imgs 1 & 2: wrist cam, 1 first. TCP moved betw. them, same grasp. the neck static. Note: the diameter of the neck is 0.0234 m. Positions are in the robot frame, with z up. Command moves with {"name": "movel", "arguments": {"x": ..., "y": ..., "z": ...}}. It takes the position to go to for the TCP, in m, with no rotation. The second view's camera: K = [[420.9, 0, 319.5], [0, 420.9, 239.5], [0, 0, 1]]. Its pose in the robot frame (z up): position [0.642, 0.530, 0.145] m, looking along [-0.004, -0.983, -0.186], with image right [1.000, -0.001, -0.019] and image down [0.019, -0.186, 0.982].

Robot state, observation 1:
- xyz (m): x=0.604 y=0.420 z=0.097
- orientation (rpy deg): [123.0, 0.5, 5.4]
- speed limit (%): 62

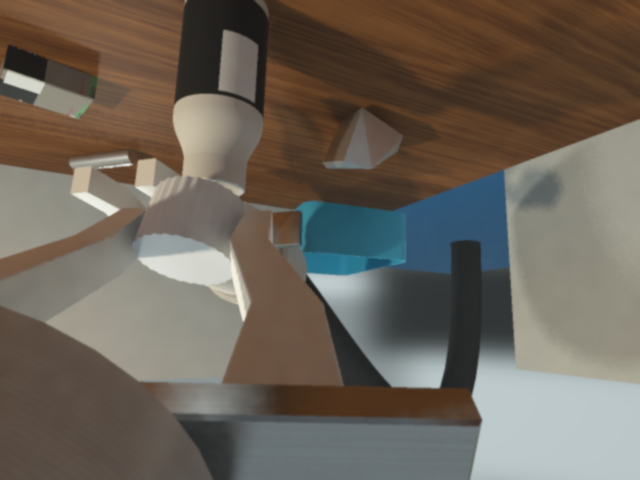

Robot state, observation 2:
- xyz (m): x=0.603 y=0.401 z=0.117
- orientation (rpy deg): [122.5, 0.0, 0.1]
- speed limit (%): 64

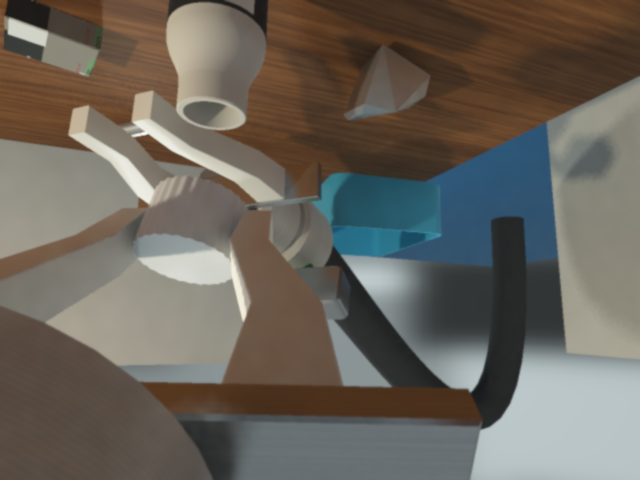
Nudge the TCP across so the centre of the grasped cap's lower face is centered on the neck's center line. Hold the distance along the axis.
{"name": "movel", "arguments": {"x": 0.602, "y": 0.396, "z": 0.117}}

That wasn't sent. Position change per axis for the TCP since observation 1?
x=-0.001 y=-0.019 z=0.020
